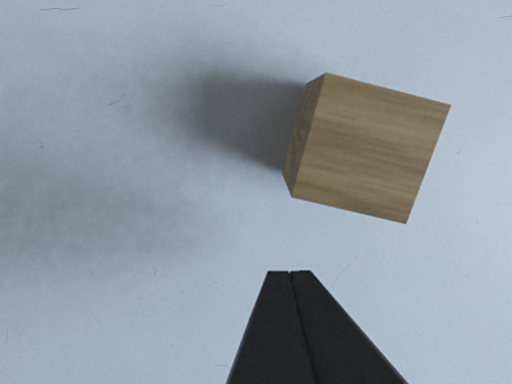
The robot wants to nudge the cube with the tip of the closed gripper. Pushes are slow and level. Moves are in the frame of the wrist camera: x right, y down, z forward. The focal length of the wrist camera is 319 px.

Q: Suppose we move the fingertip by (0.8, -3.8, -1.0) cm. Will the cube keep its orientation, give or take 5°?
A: No.

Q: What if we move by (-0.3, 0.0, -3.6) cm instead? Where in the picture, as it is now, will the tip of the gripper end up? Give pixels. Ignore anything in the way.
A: (290, 323)

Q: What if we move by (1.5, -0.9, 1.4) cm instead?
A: (325, 240)
